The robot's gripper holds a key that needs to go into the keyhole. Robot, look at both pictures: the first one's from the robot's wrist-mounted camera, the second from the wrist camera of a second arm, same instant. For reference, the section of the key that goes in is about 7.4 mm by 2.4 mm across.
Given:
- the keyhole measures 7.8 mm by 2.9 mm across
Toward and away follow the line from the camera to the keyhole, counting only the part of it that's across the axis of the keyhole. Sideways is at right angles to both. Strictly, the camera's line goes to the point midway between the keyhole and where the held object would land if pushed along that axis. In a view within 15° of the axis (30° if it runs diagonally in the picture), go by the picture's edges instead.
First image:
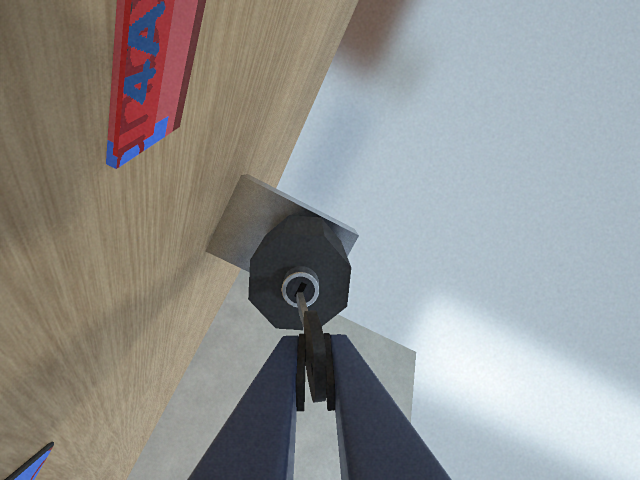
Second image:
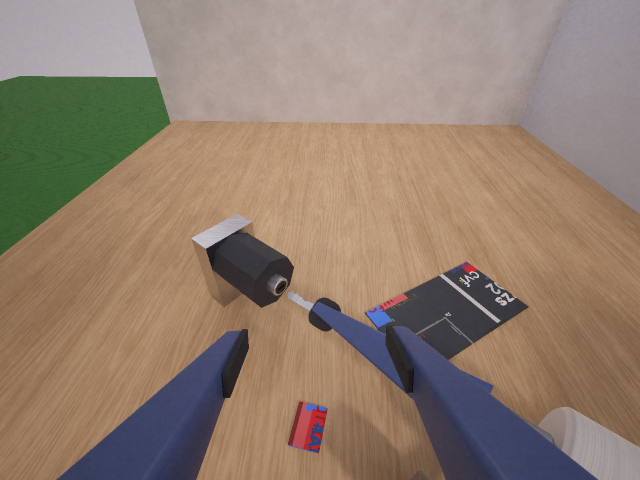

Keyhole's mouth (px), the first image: (300, 290)
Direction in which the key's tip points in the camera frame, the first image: [-0.16, -0.25, 0.95]

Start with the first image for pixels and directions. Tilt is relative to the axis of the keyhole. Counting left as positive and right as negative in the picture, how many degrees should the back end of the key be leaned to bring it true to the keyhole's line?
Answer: 8°
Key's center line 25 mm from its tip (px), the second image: (309, 305)
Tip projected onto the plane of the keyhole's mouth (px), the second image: (280, 288)

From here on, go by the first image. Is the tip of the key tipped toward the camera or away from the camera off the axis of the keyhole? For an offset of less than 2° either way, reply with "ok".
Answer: Toward

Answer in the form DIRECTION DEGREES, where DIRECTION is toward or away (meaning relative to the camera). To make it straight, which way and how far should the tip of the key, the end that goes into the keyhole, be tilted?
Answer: away 2
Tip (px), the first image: (299, 297)
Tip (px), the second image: (288, 293)

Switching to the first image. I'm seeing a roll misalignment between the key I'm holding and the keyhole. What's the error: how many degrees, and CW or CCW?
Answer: 28° CCW

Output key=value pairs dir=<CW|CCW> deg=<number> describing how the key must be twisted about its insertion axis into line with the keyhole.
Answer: dir=CW deg=28
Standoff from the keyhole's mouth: 10.2 mm
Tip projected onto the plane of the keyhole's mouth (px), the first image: (300, 289)

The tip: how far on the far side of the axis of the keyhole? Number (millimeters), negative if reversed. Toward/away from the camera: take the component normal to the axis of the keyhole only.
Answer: -0.6
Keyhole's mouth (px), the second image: (281, 287)
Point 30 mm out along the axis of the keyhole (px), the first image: (298, 319)
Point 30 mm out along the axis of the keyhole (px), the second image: (305, 304)
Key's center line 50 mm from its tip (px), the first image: (318, 369)

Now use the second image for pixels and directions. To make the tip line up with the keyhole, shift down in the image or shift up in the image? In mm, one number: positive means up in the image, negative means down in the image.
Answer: 0.6
